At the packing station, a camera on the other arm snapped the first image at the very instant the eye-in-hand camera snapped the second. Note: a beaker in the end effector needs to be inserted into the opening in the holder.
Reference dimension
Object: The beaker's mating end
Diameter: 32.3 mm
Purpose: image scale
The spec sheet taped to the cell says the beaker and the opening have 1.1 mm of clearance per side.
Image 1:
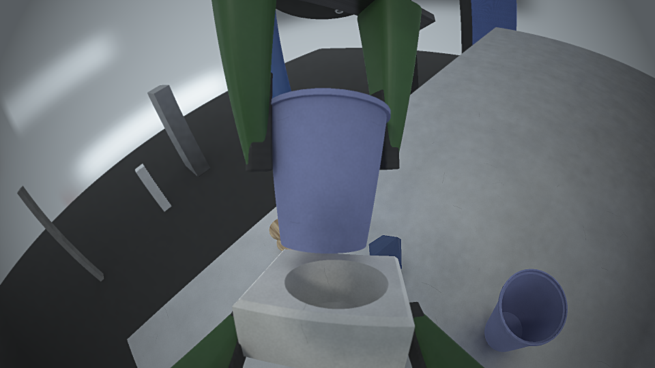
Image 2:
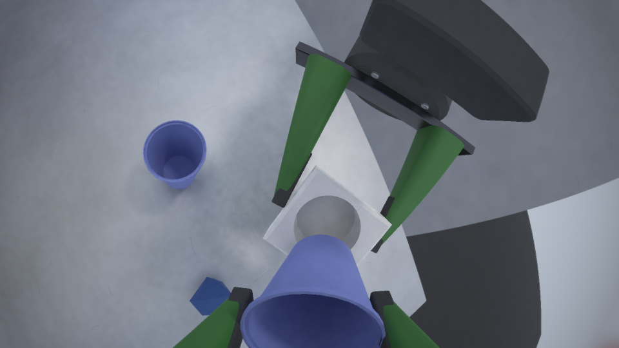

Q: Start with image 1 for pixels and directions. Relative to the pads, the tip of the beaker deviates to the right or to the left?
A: Left
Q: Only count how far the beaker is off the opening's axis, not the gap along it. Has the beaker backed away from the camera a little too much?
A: Yes
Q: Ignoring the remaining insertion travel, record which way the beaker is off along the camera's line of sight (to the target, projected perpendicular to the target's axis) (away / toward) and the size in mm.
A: Away, 15.3 mm
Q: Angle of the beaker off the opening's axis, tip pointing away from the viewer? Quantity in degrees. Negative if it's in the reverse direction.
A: -9
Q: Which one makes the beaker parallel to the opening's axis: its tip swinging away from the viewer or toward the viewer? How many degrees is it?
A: Away, 9°
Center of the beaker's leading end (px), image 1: [323, 243]
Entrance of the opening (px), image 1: [336, 280]
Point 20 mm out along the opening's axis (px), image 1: [338, 223]
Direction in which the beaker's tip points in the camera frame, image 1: [-0.03, 1.00, -0.04]
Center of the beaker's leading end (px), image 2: [321, 262]
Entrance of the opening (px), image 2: [327, 228]
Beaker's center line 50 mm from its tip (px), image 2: [311, 342]
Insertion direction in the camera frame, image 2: [0.02, -0.10, 0.99]
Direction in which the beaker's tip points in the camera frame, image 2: [0.11, -0.22, 0.97]
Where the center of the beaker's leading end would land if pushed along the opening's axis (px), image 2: [320, 256]
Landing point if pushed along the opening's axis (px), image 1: [323, 261]
